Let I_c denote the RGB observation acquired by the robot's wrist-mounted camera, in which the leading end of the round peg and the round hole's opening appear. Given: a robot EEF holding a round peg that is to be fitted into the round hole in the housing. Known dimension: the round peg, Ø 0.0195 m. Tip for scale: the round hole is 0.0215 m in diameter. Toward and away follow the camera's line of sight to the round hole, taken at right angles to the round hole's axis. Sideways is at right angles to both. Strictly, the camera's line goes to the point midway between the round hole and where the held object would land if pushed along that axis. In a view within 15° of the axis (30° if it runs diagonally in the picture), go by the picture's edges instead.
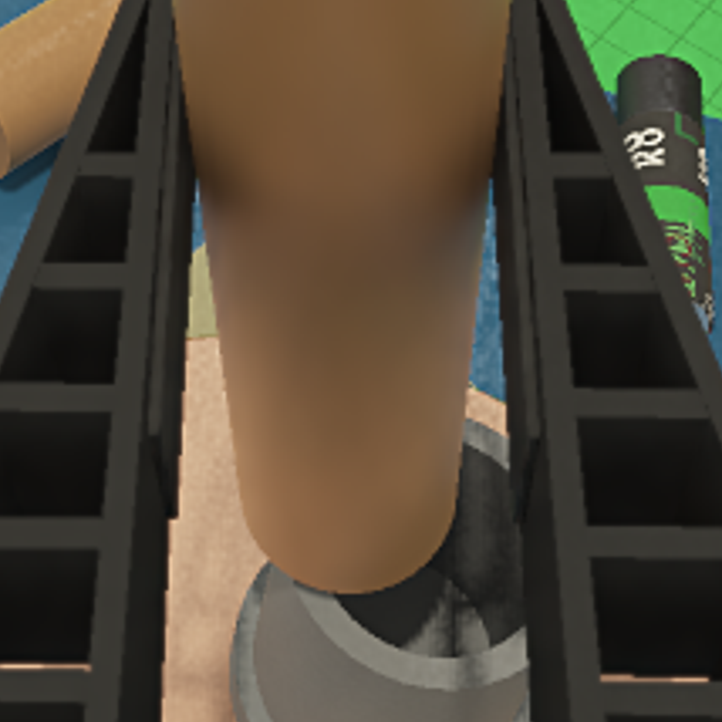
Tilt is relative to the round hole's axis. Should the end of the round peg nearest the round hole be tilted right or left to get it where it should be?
left

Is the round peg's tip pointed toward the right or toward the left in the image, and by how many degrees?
Toward the right, 6.1°

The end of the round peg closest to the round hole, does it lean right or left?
It leans right.

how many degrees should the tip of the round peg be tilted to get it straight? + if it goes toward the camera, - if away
+8.5°

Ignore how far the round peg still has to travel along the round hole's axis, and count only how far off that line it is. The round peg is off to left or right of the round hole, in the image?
Left

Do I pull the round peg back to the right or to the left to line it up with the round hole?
right
